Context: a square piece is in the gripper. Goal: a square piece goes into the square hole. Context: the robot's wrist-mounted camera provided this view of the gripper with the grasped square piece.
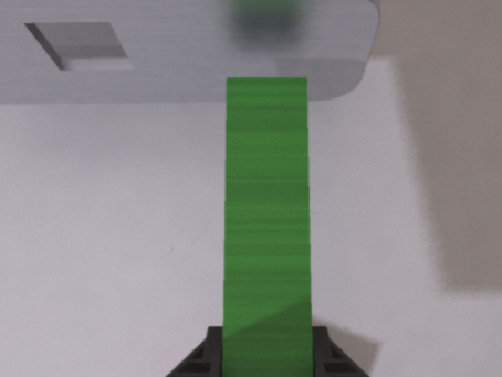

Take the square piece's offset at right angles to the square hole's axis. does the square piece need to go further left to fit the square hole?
yes

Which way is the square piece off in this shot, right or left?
It's off to the right.

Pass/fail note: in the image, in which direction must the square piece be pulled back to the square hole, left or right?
Left

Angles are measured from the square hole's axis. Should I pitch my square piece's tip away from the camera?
No.

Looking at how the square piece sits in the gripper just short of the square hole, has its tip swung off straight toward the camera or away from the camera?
Its tip has swung 5.8° away from the camera.

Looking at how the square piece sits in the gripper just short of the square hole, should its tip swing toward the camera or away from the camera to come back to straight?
Its tip should swing 5.8° toward the camera.
